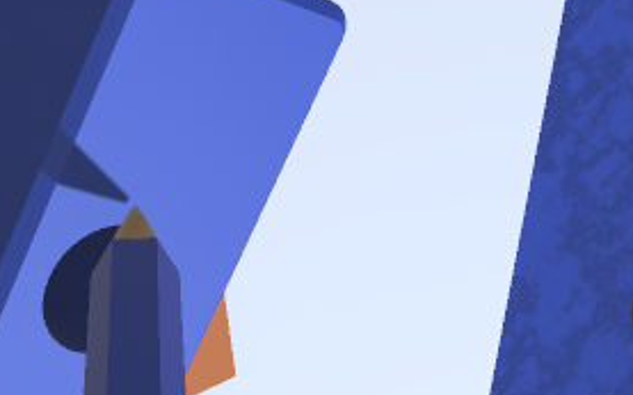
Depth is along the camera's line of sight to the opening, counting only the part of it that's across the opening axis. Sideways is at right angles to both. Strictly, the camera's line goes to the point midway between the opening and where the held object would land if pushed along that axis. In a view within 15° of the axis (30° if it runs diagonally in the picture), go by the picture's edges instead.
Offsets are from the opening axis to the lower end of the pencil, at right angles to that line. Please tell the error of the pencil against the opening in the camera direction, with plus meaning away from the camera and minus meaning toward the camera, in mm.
-6.2 mm
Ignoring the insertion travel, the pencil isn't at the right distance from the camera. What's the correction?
Move it farther from the camera.
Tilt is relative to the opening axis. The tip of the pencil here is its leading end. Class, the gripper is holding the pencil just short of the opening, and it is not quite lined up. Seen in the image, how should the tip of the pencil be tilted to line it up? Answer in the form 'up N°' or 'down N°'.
down 17°
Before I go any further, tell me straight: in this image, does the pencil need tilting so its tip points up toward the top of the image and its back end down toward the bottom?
No
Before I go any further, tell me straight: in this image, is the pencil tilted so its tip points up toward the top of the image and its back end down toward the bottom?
Yes
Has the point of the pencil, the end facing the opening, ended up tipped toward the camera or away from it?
Away from it
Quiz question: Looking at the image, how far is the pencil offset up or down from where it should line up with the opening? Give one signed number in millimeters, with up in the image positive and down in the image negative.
+9.5 mm
